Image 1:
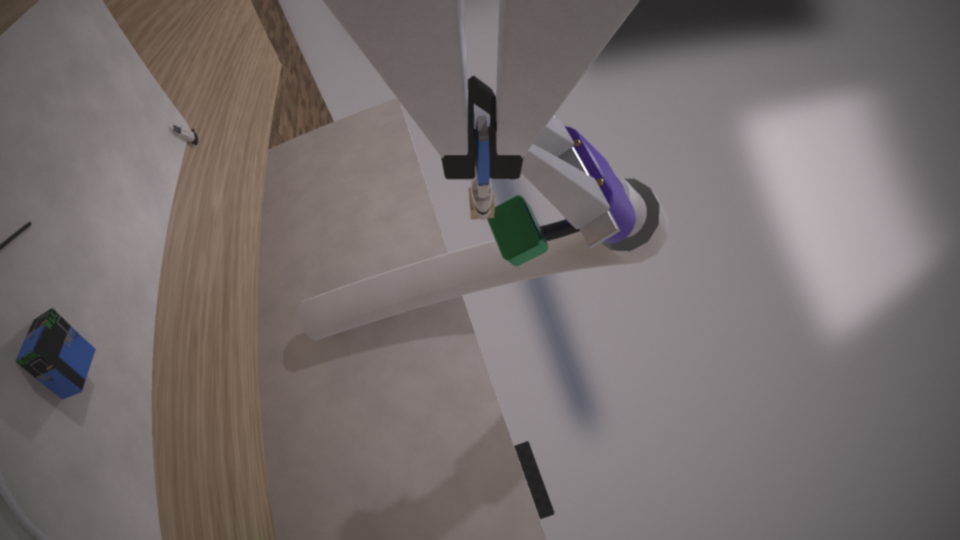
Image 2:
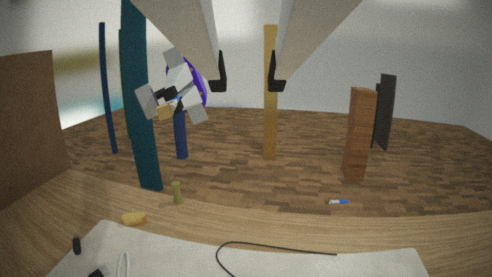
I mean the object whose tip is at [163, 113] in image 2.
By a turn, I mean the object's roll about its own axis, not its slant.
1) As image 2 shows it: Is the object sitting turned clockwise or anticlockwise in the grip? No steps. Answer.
Clockwise
